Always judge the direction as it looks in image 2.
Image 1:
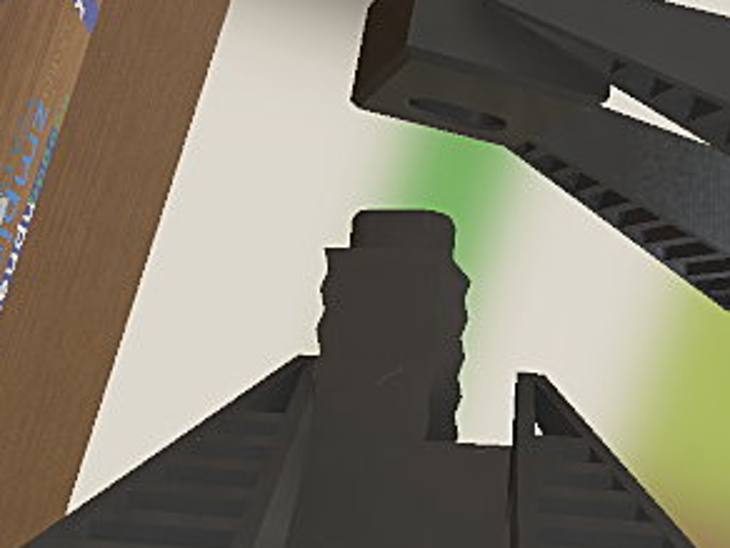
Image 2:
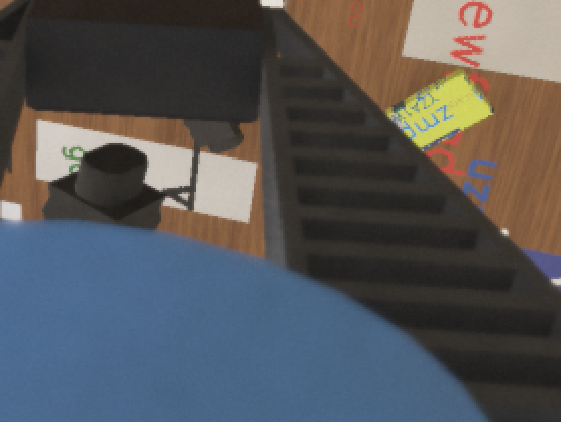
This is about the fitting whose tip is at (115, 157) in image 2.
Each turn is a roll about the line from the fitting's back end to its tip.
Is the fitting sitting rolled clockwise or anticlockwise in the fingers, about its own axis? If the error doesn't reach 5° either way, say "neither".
Clockwise
